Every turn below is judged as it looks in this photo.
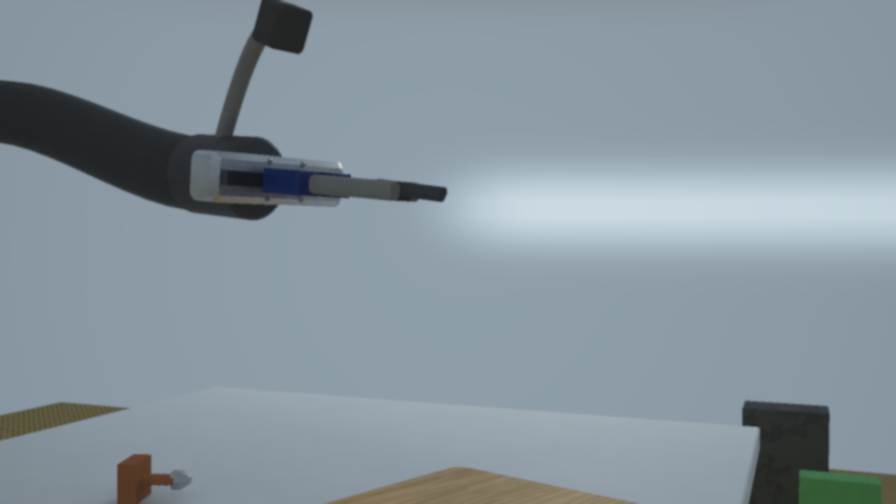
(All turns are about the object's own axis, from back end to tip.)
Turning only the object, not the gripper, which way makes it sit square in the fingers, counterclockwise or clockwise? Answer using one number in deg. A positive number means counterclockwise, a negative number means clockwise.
29
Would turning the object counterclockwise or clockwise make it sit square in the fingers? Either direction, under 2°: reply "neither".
Counterclockwise
